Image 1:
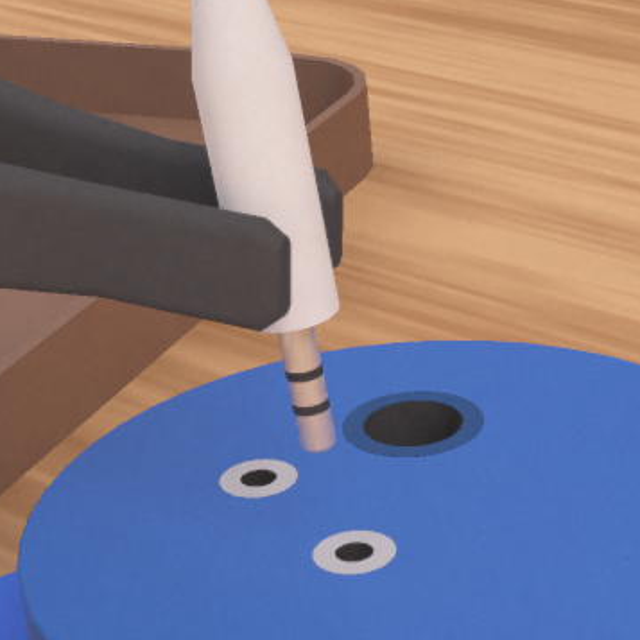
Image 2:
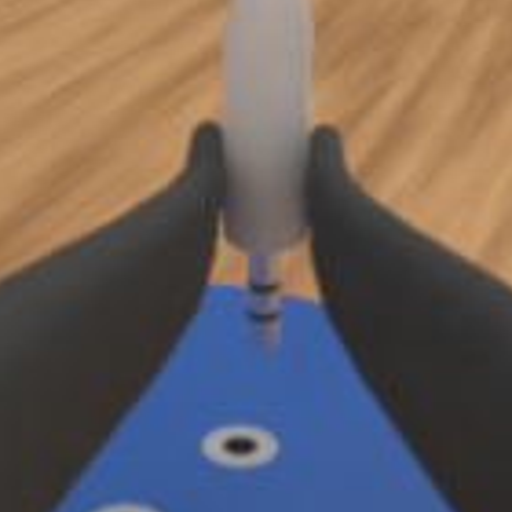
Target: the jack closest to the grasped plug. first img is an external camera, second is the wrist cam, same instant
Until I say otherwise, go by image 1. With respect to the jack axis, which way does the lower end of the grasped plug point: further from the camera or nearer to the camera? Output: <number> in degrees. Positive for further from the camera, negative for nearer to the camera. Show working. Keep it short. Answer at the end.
If it were straight, the grasped plug would be seen about 62° from end-on
It's seen about 65° from end-on
Its rear end leans 65 - 62 = 3° further from the camera, so its lower end points nearer to the camera
So: -3
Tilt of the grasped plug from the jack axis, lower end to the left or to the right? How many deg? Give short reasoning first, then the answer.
Lower end at (319, 447)
30 mm back along its center line: (258, 148)
If it were straight, that would be at (289, 149)
The difference has a component of 30.6 px to the left
At about 11.27 px/mm, that's 30.6 / 11.27 = 2.7 mm
Its rear end leans asin(2.7 / 30) = 5° that way, so its lower end points to the right
So: 5° right
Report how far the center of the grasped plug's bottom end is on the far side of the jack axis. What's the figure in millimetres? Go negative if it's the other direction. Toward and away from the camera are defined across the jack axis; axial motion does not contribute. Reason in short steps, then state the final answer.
Image 1: lower end at (319, 447), jack at (354, 552)
Image 2: lower end at (262, 347), jack at (240, 446)
Let g be the gap along the axis, d the offset away from image 1's camera, and s the offset to the right in image 1
s ≈ -2.4 mm
In image 1 it looks 10.3 mm out along the axis: 0.86 g + 0.51 d = 10.3
In image 2 it looks 2.3 mm across the axis (right is positive): -0.9 d - 0.44 s = 2.3
Solving: g = 12.8 mm, d = -1.4 mm
So: -1.4
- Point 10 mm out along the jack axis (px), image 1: (346, 464)
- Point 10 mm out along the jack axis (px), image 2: (241, 364)
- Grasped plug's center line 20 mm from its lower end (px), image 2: (265, 182)
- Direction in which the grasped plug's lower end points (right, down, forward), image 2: [-0.01, 0.95, 0.32]
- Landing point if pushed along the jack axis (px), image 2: (260, 453)
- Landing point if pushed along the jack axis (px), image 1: (331, 561)
